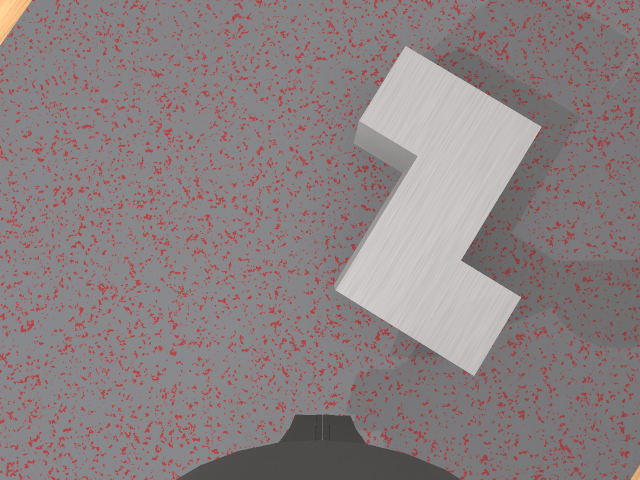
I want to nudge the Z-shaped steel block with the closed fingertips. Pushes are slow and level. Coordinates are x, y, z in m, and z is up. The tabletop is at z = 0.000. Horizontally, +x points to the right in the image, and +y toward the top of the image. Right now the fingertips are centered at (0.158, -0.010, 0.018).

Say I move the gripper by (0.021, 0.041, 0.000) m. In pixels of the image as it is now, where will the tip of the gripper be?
(392, 291)

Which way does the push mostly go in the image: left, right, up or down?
up

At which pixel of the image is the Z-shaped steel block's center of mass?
(429, 212)

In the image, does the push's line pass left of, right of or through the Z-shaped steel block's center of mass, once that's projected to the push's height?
Through it

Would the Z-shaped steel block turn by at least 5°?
No
